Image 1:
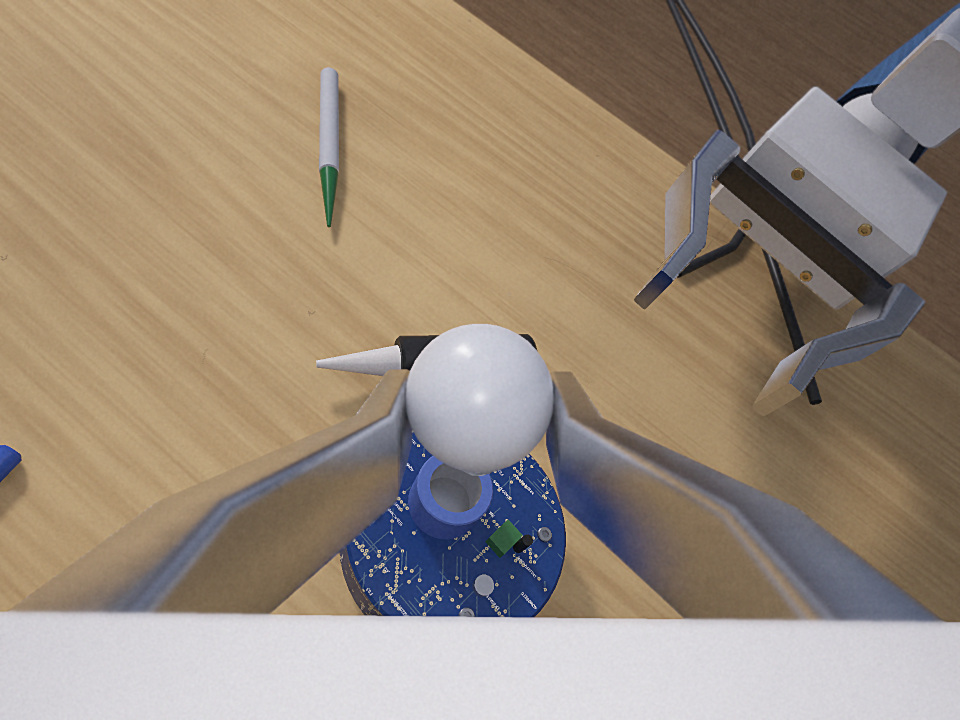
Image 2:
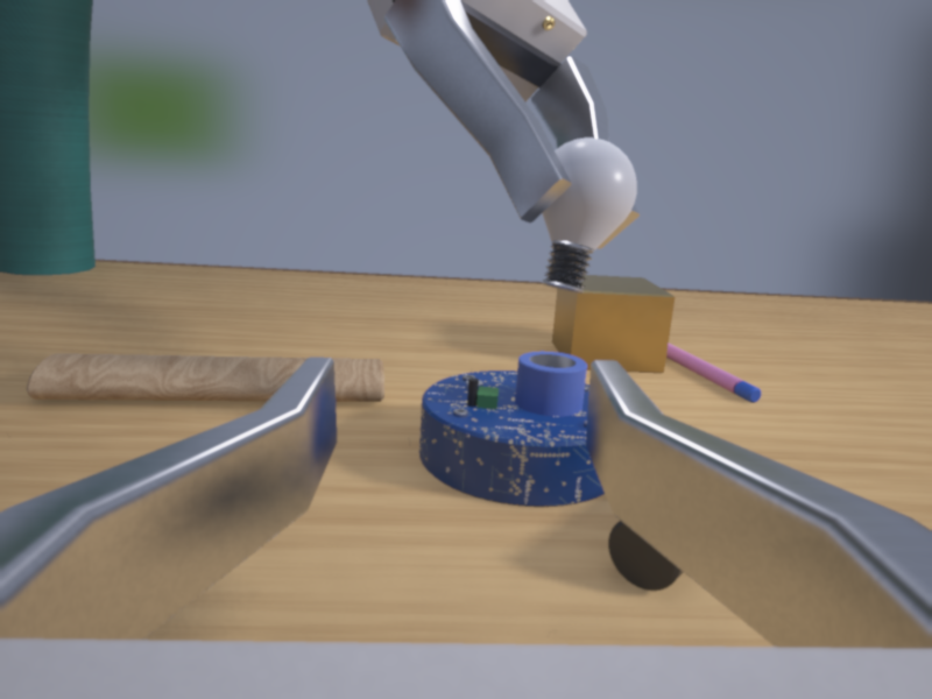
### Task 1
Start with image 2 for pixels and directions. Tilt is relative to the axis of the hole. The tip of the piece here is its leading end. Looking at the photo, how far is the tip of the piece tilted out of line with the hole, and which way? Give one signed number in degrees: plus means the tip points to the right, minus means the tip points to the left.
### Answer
-8°
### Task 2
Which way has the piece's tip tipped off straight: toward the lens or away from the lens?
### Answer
Toward the lens, by 14°.
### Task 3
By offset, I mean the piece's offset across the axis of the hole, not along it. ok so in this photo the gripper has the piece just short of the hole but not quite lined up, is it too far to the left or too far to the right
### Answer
too far to the right
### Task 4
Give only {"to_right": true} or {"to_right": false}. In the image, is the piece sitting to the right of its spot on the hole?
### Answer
{"to_right": true}
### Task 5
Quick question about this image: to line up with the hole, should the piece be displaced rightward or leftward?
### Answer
It should be displaced leftward.
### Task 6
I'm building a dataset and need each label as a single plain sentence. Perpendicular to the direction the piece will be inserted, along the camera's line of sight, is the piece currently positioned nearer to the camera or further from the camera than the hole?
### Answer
It is positioned nearer to the camera.
